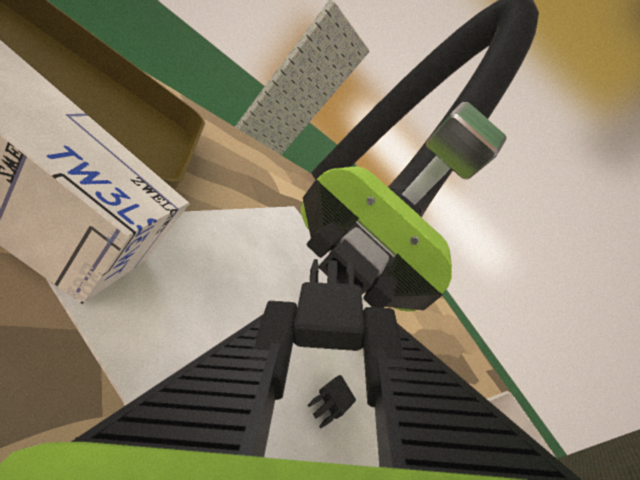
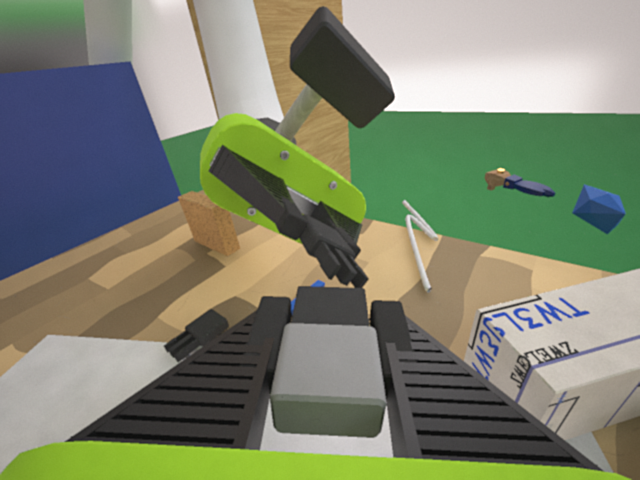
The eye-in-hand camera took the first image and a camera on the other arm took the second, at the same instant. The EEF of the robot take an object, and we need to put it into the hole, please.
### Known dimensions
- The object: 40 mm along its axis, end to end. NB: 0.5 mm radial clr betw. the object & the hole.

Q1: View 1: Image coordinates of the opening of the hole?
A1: (344, 276)

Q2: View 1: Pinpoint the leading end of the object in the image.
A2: (332, 266)

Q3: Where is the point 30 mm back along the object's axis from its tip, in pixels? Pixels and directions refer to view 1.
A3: (329, 317)

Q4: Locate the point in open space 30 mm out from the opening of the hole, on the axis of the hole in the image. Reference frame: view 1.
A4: (319, 306)

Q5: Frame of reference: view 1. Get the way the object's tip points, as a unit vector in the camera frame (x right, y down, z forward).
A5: [0.06, -0.49, 0.87]

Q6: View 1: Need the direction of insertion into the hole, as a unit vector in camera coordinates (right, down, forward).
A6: [0.35, -0.26, 0.90]

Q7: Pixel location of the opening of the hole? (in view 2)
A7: (330, 300)

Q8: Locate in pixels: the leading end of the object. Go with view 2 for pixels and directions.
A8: (349, 278)

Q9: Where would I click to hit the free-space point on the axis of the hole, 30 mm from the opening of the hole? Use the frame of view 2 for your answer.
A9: (332, 254)

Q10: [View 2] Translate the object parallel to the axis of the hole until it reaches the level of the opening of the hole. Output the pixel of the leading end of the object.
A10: (349, 293)

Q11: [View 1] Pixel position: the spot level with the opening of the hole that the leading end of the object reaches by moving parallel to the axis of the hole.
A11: (338, 260)

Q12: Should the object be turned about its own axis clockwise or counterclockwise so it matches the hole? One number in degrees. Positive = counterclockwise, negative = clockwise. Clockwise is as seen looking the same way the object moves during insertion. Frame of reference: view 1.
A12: -35

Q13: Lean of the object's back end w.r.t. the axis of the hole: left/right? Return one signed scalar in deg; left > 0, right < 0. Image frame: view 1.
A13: -16

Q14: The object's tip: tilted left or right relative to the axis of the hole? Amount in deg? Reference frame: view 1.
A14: left, 16°

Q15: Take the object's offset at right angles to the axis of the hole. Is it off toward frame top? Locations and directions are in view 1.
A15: Yes

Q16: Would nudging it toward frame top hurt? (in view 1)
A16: Yes

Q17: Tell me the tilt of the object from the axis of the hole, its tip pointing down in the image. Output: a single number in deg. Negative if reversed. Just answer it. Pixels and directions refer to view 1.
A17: -13

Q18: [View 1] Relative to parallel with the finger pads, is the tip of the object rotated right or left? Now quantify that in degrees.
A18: 0°

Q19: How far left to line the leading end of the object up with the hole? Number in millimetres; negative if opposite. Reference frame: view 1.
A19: -2.6
